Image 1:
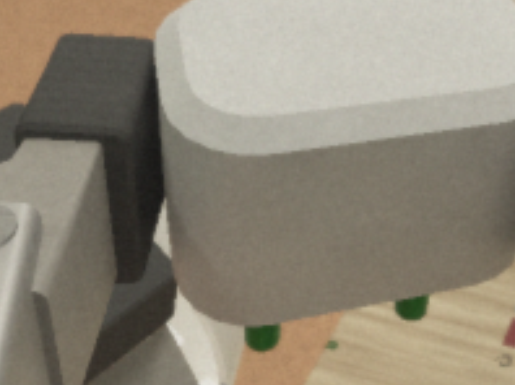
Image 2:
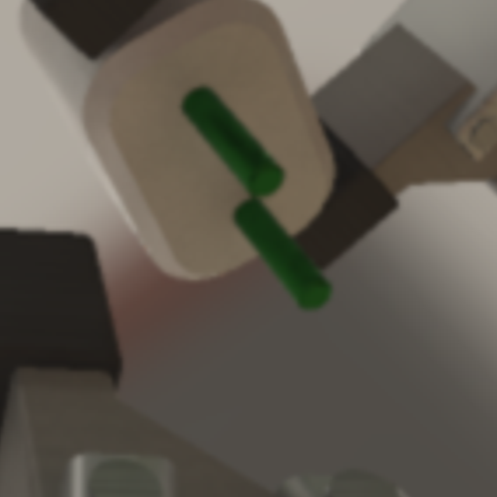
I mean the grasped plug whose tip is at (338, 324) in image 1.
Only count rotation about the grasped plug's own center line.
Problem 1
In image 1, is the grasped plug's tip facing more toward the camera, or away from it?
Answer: Away
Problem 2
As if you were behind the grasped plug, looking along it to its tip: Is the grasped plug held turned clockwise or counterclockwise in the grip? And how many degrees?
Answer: 16 degrees counterclockwise
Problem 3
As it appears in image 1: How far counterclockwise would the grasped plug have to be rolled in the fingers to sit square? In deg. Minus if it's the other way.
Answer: -16
